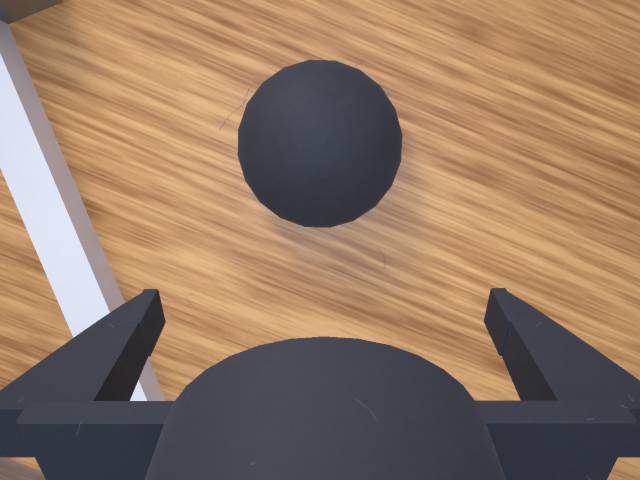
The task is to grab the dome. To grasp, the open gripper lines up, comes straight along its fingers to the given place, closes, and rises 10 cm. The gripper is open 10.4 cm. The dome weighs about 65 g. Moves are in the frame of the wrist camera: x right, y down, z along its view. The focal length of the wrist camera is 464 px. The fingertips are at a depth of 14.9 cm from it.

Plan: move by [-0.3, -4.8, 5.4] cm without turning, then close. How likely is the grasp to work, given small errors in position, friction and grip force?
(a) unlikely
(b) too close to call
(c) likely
b

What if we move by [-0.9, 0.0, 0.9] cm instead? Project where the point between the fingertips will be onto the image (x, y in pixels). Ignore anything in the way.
[297, 301]

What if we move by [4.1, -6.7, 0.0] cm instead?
[451, 96]

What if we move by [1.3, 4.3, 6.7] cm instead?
[351, 377]

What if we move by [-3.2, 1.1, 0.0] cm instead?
[224, 339]

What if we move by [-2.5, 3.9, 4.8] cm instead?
[263, 381]
